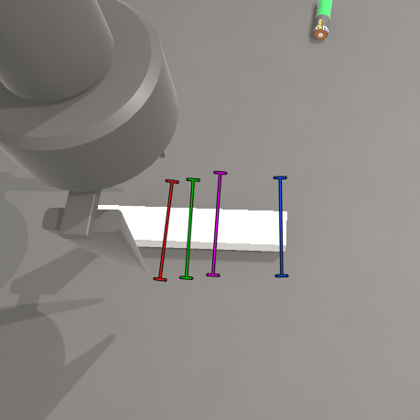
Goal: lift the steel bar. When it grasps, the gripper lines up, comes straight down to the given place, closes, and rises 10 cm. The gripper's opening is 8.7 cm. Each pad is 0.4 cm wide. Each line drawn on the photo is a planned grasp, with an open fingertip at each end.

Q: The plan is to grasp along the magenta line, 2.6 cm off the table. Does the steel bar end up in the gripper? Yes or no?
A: No
